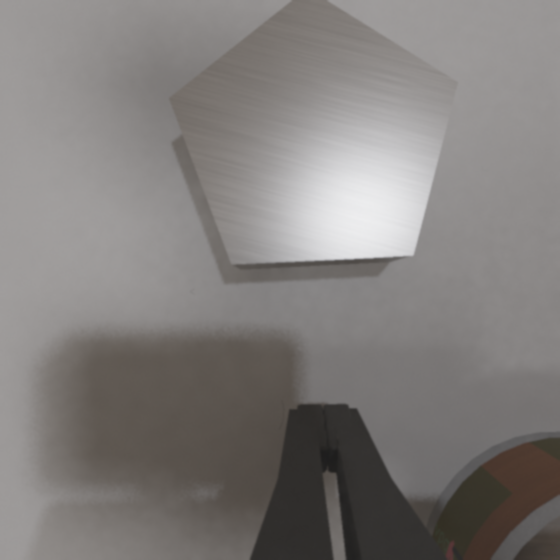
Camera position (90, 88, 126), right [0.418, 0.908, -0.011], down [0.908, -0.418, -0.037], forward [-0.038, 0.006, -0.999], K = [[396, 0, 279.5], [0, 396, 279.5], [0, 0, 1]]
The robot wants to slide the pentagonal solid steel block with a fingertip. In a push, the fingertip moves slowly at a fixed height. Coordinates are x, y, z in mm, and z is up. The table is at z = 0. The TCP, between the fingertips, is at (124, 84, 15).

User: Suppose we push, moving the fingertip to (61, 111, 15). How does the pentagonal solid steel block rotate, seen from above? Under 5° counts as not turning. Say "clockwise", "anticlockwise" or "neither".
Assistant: neither

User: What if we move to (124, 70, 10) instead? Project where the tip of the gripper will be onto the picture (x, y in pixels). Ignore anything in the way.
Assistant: (279, 429)
